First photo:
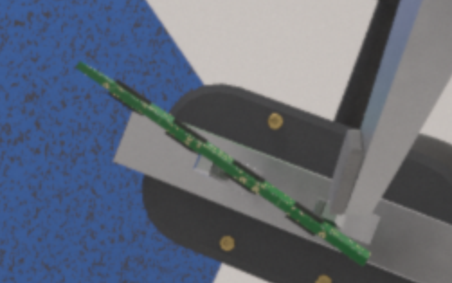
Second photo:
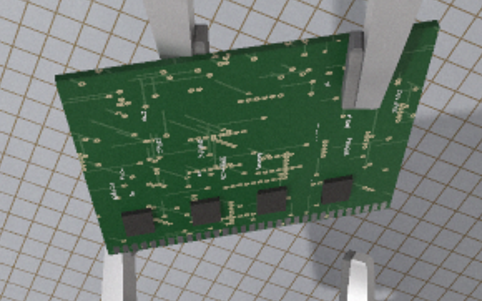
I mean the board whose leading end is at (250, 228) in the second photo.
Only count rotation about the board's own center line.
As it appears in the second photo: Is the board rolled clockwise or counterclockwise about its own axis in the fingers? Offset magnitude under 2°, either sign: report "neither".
counterclockwise
